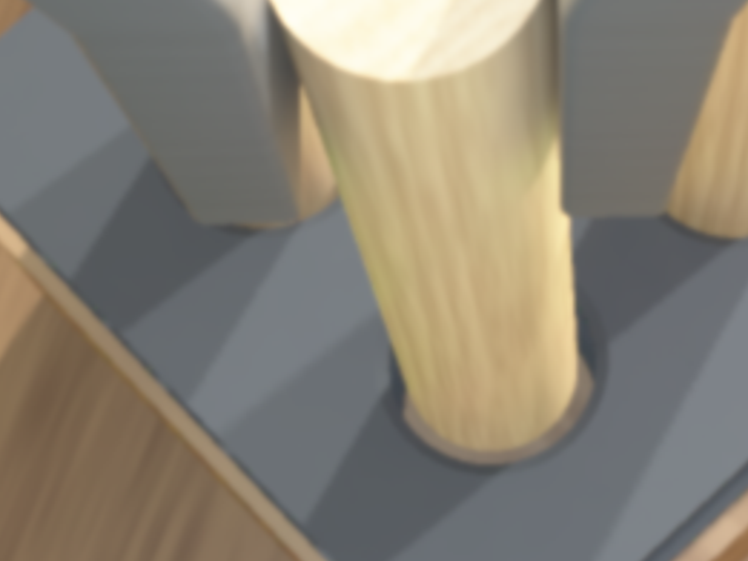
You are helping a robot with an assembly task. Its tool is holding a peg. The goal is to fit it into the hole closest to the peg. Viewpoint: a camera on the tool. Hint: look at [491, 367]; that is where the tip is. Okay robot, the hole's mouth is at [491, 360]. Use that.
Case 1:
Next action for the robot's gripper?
It's lined up and straight, so slide it straight in.
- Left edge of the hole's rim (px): [387, 361]
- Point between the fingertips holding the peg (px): [428, 90]
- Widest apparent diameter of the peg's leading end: 170 px
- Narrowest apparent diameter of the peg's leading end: 164 px
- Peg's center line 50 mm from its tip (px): [454, 183]
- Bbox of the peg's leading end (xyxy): [406, 286, 575, 450]
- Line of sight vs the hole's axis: 15 deg
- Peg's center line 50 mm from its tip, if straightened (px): [456, 182]
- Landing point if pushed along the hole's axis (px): [491, 371]
